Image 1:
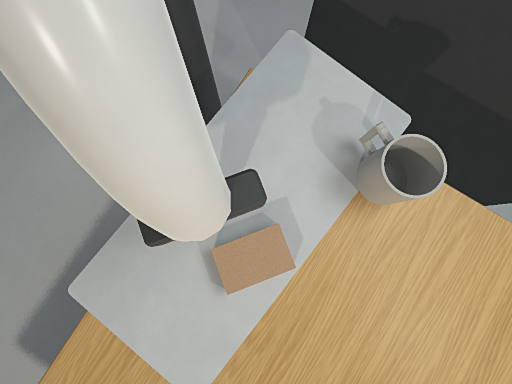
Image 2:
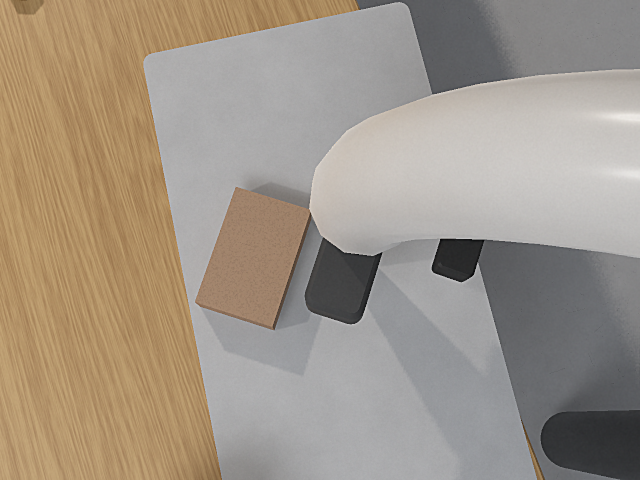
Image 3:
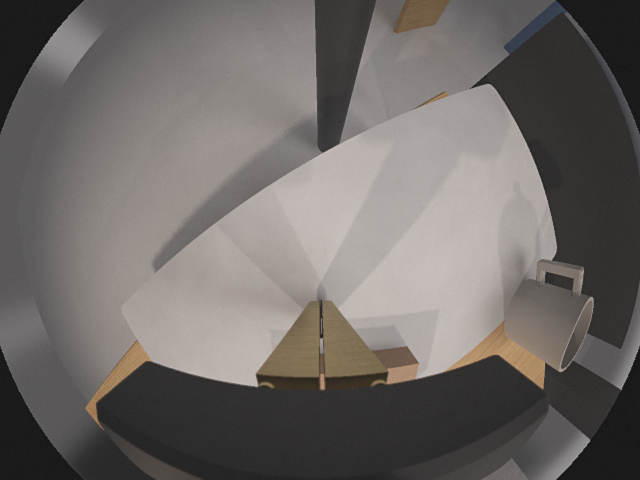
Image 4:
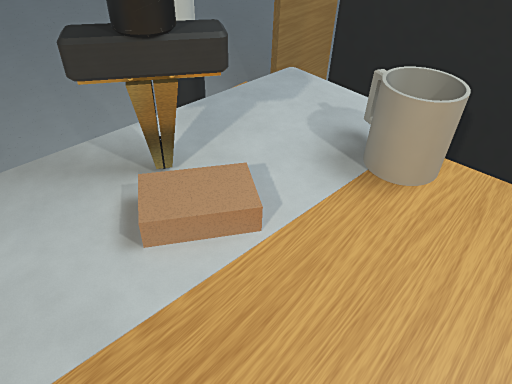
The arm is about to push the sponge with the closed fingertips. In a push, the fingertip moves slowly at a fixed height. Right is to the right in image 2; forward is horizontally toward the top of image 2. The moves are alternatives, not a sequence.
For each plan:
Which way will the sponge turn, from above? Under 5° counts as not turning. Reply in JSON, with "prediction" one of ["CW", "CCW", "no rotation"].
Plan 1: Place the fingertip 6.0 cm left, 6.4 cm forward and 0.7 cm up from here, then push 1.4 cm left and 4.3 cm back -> {"prediction": "no rotation"}
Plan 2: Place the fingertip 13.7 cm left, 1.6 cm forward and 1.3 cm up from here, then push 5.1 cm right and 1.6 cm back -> {"prediction": "no rotation"}
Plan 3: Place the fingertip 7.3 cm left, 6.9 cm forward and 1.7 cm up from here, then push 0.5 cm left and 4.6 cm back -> {"prediction": "no rotation"}
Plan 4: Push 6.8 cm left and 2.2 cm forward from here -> {"prediction": "CCW"}
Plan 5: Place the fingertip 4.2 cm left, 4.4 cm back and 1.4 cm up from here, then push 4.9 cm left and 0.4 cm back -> {"prediction": "CW"}
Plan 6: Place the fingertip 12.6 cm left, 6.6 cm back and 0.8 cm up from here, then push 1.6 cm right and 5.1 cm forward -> {"prediction": "CW"}
